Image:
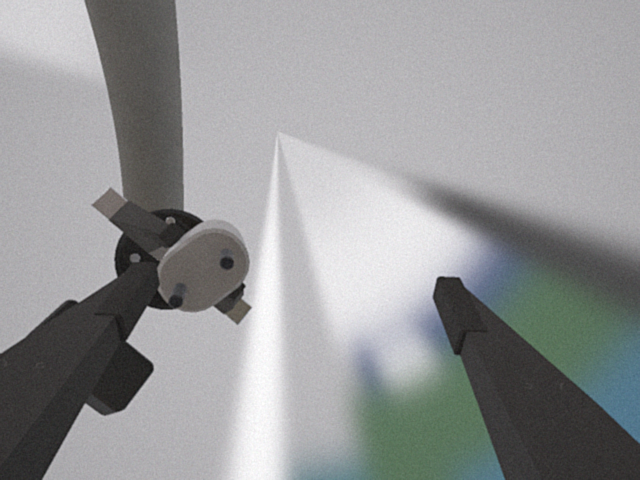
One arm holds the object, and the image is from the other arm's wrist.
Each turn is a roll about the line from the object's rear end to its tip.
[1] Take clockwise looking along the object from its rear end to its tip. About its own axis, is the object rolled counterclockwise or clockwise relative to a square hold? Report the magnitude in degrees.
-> Counterclockwise, 9 deg

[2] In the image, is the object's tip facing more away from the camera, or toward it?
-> Toward

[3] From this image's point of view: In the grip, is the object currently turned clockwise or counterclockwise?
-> Clockwise

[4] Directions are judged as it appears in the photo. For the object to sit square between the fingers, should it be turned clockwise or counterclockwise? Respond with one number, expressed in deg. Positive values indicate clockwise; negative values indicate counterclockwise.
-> -9

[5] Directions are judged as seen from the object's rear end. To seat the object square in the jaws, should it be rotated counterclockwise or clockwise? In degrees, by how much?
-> Clockwise, 9 deg
